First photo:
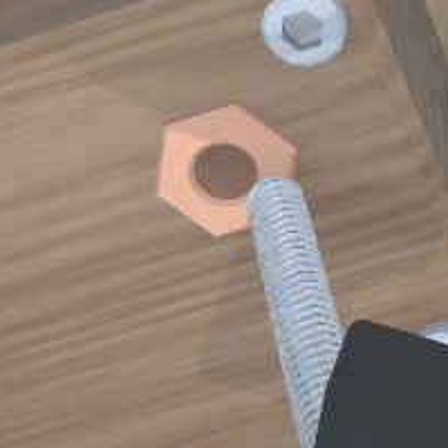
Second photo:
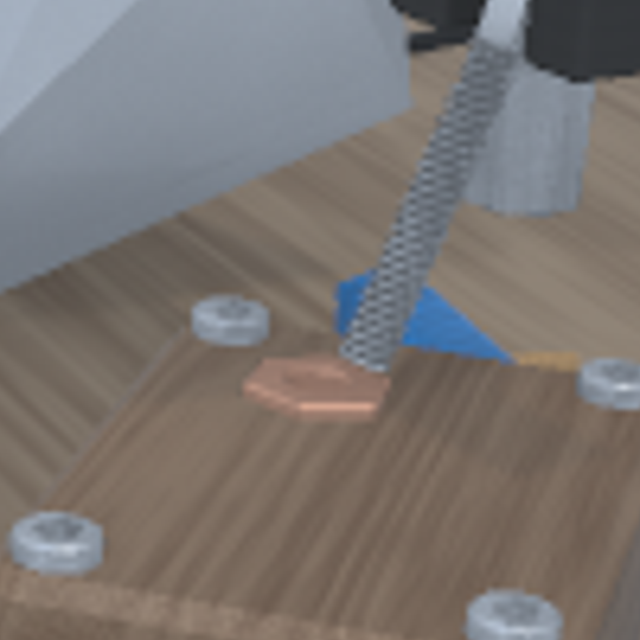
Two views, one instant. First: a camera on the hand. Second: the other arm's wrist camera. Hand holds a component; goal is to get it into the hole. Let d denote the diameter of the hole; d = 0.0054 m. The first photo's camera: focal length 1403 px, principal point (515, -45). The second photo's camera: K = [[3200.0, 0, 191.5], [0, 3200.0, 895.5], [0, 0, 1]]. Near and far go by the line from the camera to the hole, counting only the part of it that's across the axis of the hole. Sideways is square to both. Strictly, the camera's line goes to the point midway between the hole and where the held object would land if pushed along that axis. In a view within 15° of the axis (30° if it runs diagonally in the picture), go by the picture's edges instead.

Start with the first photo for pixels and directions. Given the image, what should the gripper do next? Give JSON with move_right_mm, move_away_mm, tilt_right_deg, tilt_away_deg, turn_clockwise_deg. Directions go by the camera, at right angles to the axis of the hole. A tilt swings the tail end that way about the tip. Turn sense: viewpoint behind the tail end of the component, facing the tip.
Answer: {"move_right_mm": -4.7, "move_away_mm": -0.1, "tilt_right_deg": -20, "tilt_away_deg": -3, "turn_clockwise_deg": 0}
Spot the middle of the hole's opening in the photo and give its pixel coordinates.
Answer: (224, 174)
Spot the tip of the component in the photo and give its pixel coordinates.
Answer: (274, 198)
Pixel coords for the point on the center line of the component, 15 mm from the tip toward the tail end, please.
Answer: (305, 320)
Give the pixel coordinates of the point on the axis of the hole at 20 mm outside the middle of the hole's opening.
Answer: (170, 310)
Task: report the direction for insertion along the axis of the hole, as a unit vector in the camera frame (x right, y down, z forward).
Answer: [0.00, -0.34, 0.94]
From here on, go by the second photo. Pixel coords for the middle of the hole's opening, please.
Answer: (318, 379)
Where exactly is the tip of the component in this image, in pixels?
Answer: (363, 361)
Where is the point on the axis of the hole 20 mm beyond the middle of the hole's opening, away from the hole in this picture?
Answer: (341, 148)
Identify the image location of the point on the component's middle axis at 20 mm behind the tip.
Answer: (457, 140)
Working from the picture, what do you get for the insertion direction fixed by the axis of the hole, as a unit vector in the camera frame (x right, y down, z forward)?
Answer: [-0.07, 0.86, 0.50]
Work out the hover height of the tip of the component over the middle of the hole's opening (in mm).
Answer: 0.9 mm
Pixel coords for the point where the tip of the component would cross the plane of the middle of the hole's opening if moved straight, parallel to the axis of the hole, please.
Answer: (362, 371)
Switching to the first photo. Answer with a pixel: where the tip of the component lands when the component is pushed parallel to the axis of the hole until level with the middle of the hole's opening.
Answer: (276, 192)
